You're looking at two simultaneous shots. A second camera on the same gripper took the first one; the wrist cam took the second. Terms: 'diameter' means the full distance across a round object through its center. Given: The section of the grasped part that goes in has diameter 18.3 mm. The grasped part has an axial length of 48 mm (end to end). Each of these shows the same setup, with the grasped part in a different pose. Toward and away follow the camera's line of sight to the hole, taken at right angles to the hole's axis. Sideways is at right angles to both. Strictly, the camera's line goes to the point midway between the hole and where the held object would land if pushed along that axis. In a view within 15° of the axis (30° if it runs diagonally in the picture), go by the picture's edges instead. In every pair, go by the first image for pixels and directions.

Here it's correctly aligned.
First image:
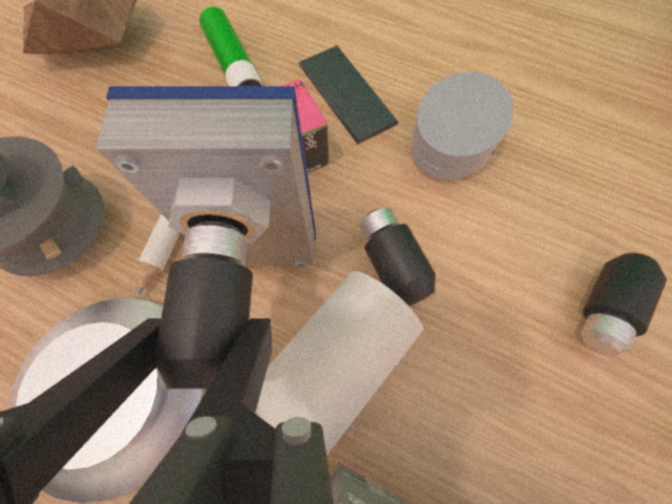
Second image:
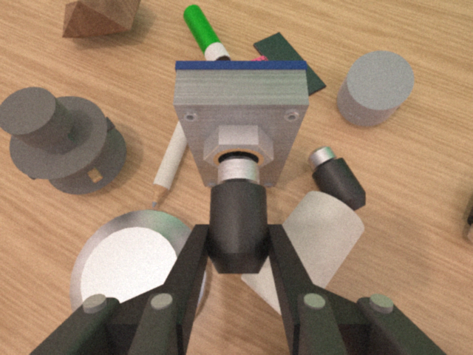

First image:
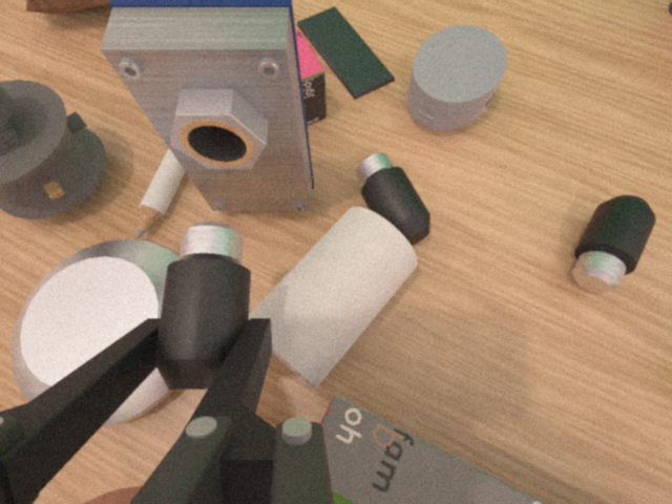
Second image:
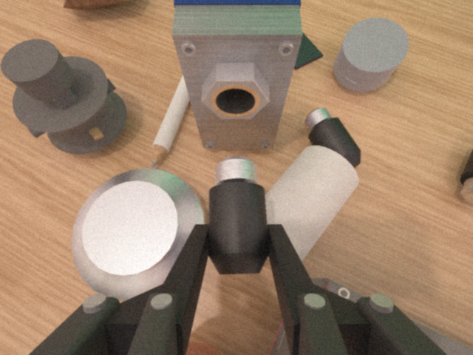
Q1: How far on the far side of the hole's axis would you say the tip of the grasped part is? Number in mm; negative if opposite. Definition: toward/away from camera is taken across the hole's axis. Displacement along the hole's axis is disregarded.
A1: 5.3

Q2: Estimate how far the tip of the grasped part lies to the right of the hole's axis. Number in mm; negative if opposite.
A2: 2.4
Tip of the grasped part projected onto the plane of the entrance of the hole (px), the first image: [224, 155]
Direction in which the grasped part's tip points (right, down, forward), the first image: [-0.03, -0.94, 0.34]
